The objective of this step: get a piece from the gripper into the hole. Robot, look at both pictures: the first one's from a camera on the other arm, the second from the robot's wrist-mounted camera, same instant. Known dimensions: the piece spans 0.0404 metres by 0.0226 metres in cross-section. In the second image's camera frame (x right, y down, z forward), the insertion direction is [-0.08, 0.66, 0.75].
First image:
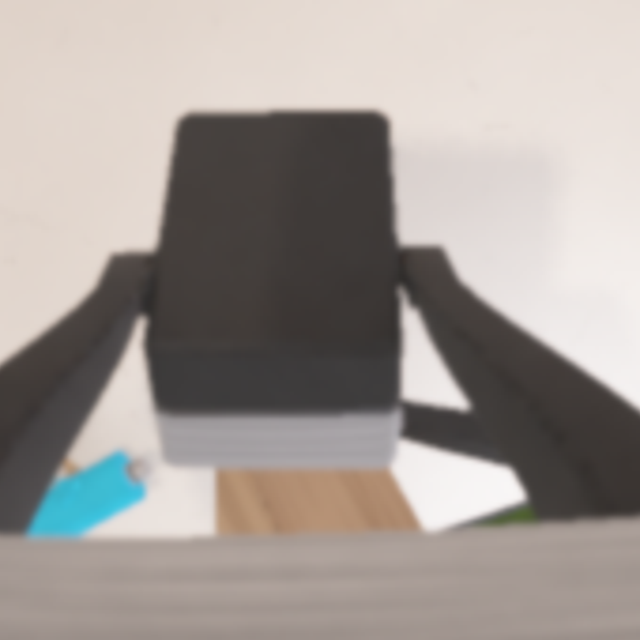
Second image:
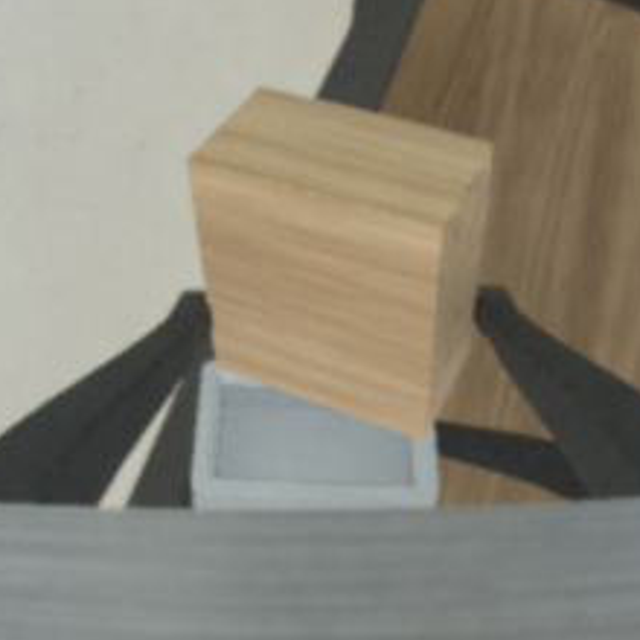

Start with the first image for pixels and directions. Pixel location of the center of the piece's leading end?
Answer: (323, 475)
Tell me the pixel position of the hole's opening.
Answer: (283, 334)
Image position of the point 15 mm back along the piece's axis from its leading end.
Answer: (316, 518)
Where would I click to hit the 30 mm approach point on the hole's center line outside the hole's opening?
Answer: (290, 456)
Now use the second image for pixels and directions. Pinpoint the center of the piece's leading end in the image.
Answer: (344, 359)
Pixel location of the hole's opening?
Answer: (316, 428)
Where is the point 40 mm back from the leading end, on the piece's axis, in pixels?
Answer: (341, 183)
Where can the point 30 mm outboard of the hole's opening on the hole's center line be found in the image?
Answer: (328, 340)
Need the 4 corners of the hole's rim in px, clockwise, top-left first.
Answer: (223, 378), (410, 387), (415, 479), (215, 470)
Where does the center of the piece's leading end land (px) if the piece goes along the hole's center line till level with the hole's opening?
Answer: (329, 450)
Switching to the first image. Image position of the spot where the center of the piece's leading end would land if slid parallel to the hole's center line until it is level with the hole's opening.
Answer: (320, 347)
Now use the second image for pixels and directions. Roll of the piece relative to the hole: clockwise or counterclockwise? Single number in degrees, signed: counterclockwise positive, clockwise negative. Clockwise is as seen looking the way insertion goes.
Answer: -26
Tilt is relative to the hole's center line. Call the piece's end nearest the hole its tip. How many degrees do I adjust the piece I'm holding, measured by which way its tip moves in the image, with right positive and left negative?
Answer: -6°
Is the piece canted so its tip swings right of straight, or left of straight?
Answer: Right
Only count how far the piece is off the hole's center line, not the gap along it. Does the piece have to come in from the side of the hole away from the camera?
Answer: No
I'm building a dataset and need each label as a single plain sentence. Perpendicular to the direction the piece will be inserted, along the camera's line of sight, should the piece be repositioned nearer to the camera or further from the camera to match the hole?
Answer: It should be repositioned further from the camera.
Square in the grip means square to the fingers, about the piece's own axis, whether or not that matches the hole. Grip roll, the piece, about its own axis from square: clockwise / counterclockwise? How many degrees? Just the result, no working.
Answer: Clockwise, 26°
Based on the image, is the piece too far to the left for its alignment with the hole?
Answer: No
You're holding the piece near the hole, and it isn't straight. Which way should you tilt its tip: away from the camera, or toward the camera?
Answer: away
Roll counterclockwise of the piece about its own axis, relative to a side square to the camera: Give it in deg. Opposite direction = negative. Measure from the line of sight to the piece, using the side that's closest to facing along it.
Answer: -26
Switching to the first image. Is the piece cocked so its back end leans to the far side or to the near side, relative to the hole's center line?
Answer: Far side
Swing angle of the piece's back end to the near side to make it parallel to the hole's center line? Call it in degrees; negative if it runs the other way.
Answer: 6
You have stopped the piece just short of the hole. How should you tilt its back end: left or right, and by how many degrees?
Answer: Right, 5°
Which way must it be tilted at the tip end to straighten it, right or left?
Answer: left
